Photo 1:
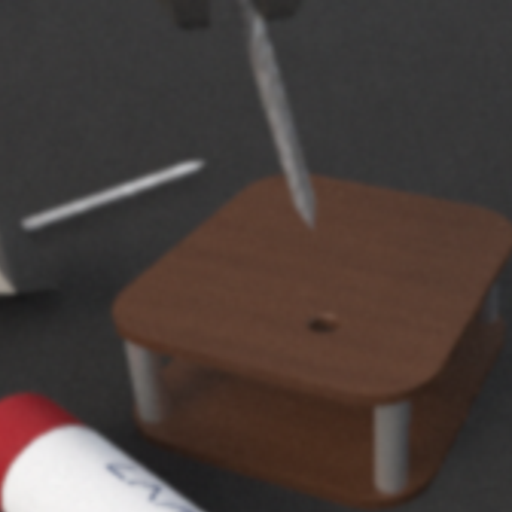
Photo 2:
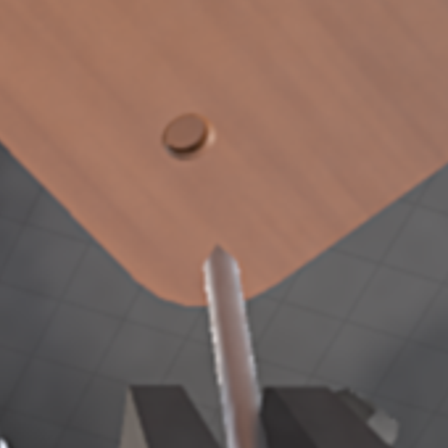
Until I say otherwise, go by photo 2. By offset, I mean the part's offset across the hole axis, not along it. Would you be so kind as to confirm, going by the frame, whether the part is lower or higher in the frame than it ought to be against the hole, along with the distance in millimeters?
Lower, 2.9 mm

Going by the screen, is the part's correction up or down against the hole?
The correction is up on the screen.

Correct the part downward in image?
No

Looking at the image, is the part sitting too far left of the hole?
Yes

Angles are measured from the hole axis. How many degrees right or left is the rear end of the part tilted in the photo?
13° left.

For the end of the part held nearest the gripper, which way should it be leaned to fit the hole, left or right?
right

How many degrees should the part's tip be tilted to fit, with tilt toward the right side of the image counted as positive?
-13°
